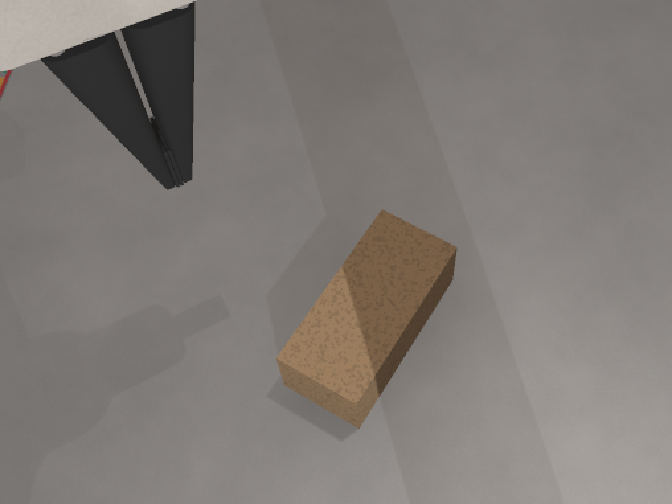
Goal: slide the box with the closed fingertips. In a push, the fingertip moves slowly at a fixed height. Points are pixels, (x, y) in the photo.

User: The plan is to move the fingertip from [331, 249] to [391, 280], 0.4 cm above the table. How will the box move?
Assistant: It slides, and turns clockwise by about 25° (seen from above).
